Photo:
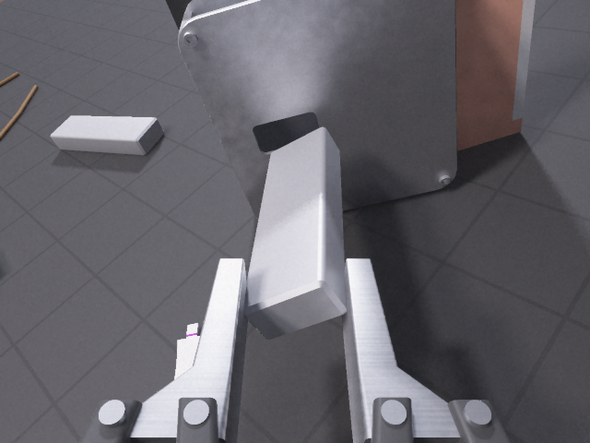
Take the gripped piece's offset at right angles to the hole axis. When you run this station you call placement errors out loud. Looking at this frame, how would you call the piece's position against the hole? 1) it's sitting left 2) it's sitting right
2

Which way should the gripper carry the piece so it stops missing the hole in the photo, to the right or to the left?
It should carry it to the left.

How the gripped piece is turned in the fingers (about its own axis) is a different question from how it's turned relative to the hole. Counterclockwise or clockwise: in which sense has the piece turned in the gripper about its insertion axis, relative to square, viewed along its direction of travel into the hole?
Counterclockwise

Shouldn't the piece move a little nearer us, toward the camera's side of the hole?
Yes

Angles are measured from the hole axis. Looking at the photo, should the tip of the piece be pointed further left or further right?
It should be pointed further left.

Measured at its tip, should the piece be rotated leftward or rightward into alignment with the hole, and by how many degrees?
Leftward, 6°

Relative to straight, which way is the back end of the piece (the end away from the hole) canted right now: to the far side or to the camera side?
Camera side

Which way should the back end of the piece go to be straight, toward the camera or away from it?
Away from the camera, by 8°.

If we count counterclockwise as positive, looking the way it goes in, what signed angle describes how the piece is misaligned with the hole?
17°
